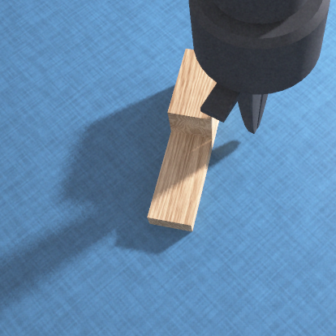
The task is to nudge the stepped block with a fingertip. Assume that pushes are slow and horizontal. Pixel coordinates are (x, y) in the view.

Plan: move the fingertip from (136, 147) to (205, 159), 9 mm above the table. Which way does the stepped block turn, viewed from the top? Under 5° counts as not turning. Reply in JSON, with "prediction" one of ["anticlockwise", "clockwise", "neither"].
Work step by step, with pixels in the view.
In the view, it goes mostly right.
The center of mass is at (194, 120). Projected to the push's height, it's at (195, 125).
The push's line passes below the center of mass.
Pushing right, below the center of mass, turns it counterclockwise.
Answer: {"prediction": "anticlockwise"}
